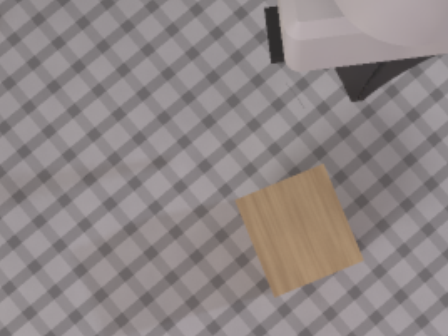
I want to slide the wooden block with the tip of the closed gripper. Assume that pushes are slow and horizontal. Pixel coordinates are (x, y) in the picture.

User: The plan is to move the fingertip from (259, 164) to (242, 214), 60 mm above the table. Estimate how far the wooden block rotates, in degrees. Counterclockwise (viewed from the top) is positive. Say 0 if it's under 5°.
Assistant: 18
